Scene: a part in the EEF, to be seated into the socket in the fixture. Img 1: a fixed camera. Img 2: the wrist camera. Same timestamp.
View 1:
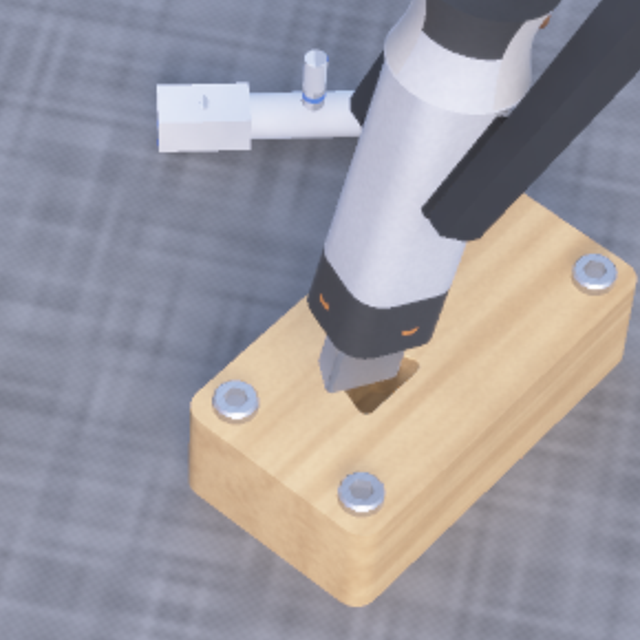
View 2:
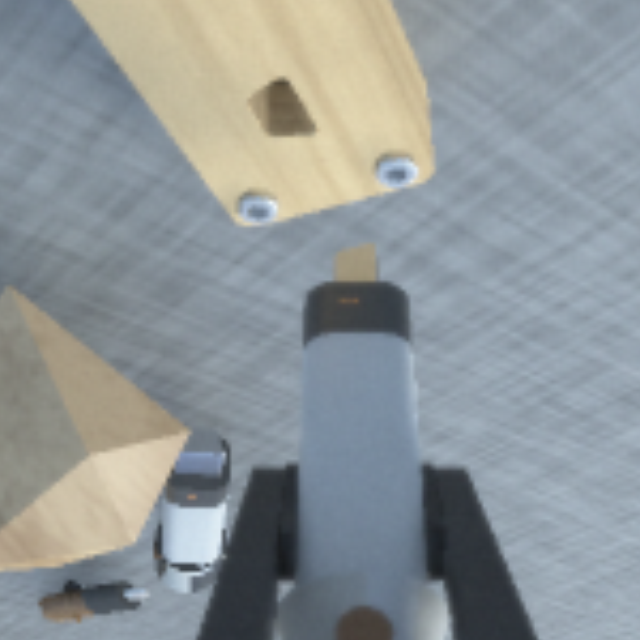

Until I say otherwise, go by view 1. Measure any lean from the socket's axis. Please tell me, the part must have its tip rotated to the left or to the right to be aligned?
To the right.

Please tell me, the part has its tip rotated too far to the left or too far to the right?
Too far to the left.

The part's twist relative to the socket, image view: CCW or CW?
CW

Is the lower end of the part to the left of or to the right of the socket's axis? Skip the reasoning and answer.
Left

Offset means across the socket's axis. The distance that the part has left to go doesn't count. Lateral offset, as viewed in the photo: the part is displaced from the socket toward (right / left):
Left

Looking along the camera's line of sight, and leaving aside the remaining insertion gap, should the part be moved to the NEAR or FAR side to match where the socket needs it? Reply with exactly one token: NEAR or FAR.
FAR

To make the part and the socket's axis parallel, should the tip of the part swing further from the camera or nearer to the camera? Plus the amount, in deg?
Further, 8°

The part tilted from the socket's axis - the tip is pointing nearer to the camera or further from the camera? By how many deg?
Nearer, 8°
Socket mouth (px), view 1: [375, 376]
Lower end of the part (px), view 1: [351, 369]
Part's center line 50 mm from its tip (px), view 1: [444, 102]
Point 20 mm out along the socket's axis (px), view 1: [384, 290]
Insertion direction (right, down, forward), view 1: [-0.05, 0.63, 0.77]
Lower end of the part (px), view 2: [355, 271]
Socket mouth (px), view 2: [279, 112]
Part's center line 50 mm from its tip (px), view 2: [360, 565]
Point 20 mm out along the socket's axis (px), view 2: [278, 220]
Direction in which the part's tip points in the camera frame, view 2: [0.00, -0.70, 0.71]
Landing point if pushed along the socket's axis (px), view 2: [351, 161]
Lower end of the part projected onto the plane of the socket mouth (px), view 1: [343, 458]

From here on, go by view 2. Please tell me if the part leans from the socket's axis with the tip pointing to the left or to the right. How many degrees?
Right, 1°

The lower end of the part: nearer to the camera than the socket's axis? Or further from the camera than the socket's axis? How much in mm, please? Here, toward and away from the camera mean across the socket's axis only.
Further, 11 mm

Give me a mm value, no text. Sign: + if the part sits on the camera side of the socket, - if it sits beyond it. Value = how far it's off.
-11

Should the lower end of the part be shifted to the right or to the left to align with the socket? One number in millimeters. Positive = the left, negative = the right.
11

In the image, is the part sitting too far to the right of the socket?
Yes
